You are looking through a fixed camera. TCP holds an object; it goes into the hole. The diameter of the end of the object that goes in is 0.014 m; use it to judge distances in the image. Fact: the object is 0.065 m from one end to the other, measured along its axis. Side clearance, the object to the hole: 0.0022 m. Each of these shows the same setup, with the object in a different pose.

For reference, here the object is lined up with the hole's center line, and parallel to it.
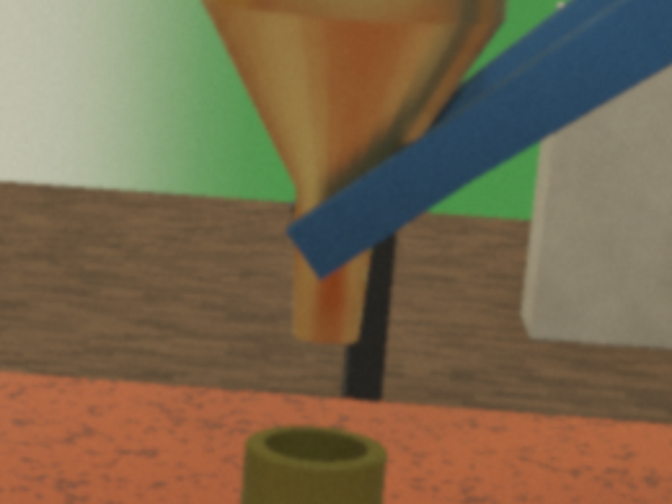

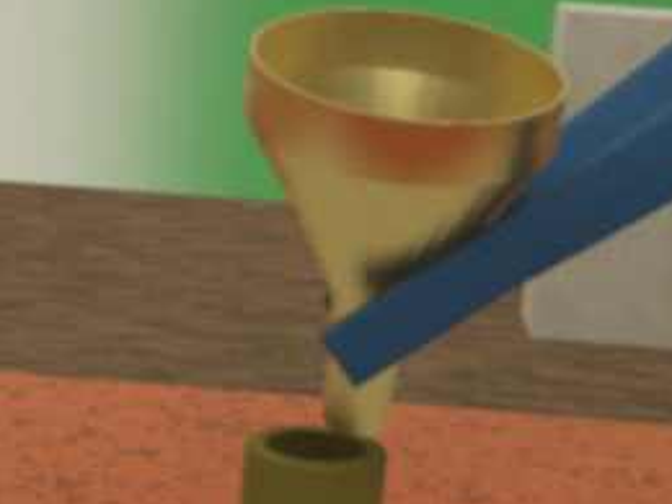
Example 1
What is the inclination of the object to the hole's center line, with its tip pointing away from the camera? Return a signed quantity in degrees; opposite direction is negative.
13.8
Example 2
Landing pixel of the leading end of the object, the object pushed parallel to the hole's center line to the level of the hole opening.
[351, 448]
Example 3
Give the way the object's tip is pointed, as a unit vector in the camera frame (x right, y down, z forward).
[-0.10, 0.84, 0.54]

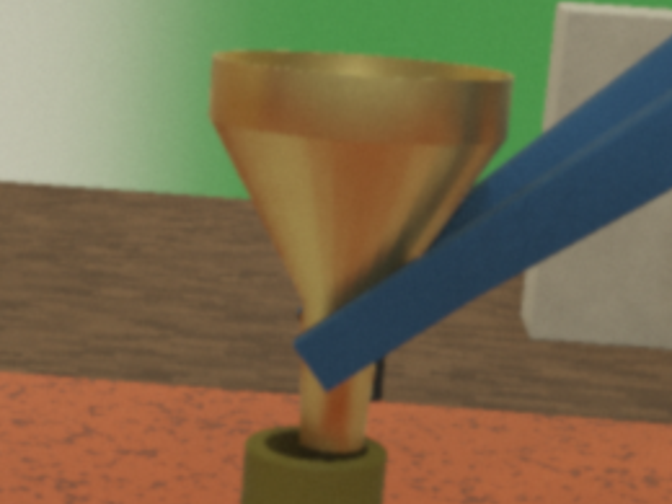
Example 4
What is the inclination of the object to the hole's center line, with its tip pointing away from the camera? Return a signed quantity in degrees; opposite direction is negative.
-1.8
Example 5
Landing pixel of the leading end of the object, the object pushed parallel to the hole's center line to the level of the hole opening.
[330, 446]
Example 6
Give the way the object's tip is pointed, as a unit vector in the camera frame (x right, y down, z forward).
[-0.06, 0.96, 0.29]
